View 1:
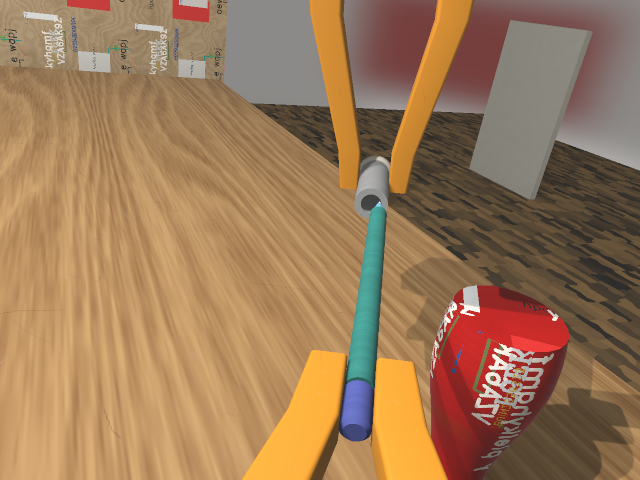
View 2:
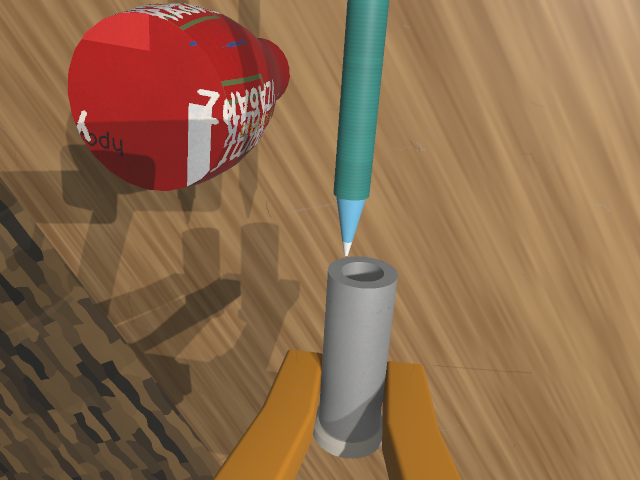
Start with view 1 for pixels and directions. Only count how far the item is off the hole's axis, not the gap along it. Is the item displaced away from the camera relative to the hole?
No
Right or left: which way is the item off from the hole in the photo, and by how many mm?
Right, 4 mm
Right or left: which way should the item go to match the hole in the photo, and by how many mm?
Left, 4 mm
